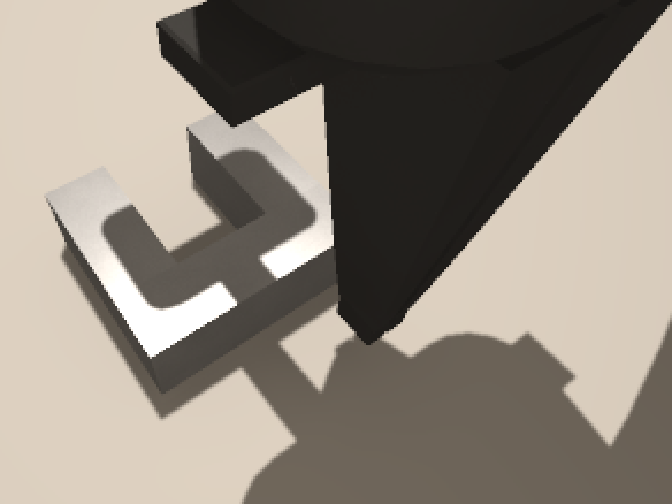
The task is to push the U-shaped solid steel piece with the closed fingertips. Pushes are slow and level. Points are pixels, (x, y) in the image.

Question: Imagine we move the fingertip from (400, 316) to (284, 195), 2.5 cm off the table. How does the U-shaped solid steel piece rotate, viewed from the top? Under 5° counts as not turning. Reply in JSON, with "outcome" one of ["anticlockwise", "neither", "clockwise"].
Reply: {"outcome": "anticlockwise"}
